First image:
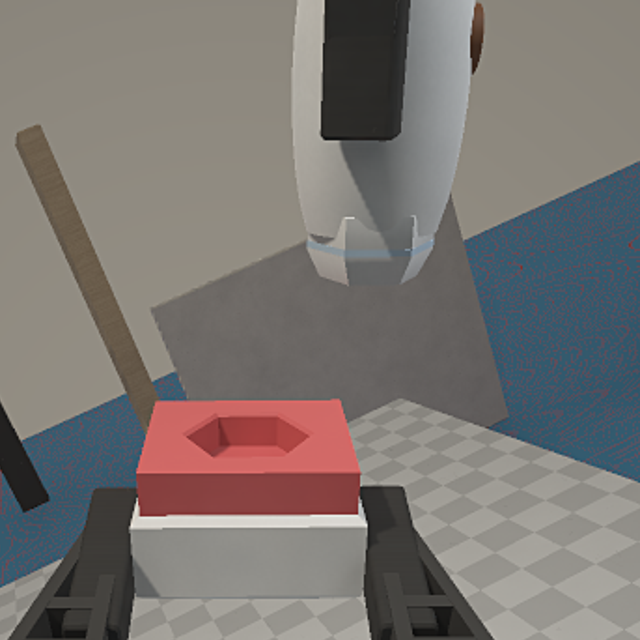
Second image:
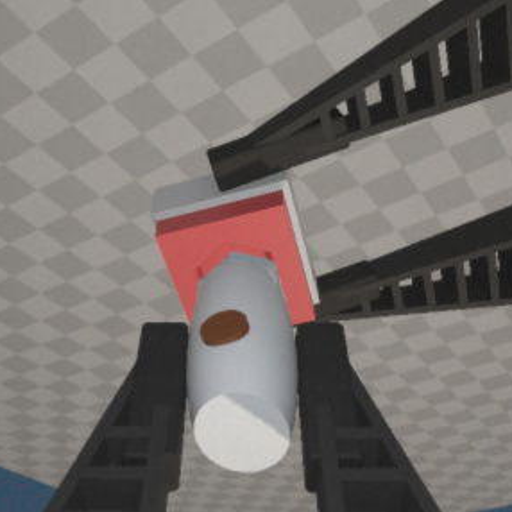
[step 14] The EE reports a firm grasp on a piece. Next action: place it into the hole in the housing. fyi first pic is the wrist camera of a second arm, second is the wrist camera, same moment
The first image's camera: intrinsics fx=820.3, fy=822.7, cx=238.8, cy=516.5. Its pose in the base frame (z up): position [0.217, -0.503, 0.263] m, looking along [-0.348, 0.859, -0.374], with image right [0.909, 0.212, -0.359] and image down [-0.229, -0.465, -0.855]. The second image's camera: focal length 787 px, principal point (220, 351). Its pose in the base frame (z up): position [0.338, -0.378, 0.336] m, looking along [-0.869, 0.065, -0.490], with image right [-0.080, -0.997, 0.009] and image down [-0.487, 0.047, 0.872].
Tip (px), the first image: (368, 275)
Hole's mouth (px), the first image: (247, 433)
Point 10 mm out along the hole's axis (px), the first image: (247, 379)
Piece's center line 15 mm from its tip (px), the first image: (374, 170)
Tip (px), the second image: (242, 279)
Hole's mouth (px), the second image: (238, 279)
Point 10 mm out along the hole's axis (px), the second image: (238, 302)
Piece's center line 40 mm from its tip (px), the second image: (242, 411)
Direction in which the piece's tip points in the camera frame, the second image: [0.02, -0.64, 0.77]
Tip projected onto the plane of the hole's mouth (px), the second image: (242, 212)
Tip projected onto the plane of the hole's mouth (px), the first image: (357, 446)
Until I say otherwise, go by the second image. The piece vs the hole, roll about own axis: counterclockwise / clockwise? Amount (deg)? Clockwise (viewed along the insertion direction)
0.0 degrees
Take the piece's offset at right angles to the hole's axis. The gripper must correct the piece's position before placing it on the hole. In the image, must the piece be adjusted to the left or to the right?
To the left
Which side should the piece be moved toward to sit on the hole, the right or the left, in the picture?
left
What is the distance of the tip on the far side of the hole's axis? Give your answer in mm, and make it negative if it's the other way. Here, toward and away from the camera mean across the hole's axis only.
-19.6
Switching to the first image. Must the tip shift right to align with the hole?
No
